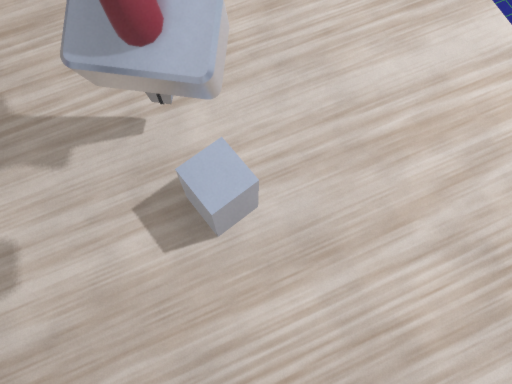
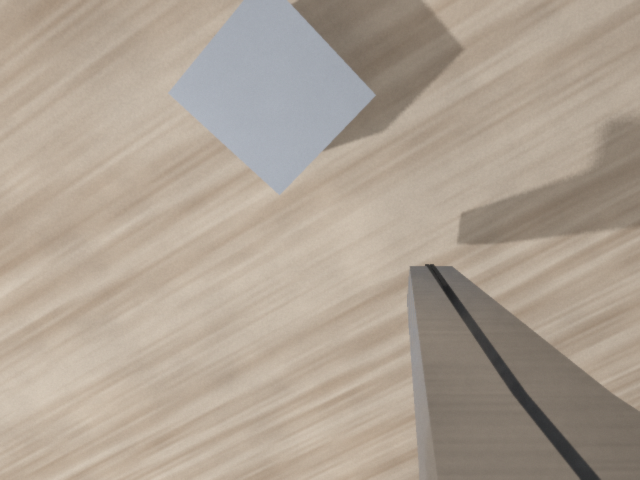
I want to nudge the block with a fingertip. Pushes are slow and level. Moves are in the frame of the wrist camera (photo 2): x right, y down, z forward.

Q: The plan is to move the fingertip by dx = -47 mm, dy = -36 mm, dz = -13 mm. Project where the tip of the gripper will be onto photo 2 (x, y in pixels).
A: [271, 156]

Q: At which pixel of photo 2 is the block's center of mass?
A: [279, 91]

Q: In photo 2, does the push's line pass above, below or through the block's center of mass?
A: Below it

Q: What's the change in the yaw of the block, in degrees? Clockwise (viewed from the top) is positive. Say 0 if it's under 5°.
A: 30
